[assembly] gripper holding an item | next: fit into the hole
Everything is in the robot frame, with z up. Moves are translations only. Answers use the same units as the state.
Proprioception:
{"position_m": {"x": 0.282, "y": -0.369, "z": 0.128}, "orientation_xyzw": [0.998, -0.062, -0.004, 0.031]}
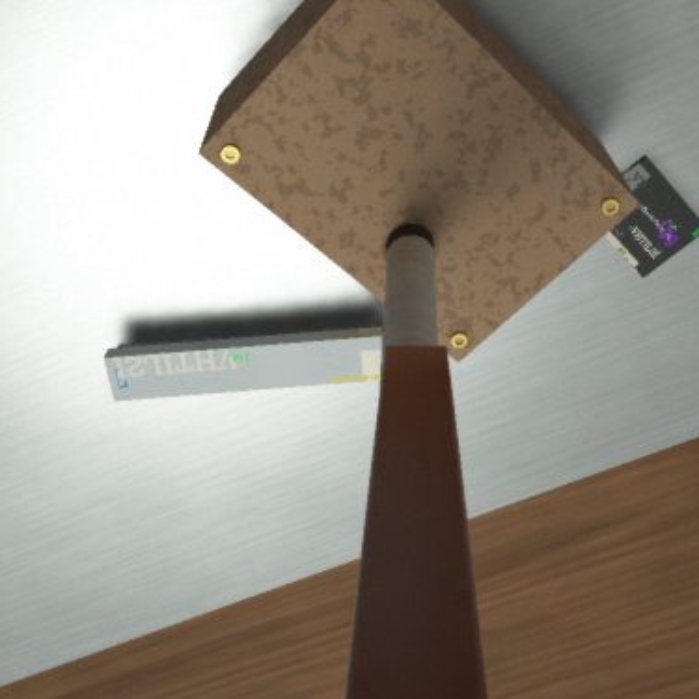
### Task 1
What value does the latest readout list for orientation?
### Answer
[0.998, -0.062, -0.004, 0.031]
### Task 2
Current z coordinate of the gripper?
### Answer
0.128
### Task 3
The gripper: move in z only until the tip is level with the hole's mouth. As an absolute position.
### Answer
{"x": 0.282, "y": -0.369, "z": 0.122}
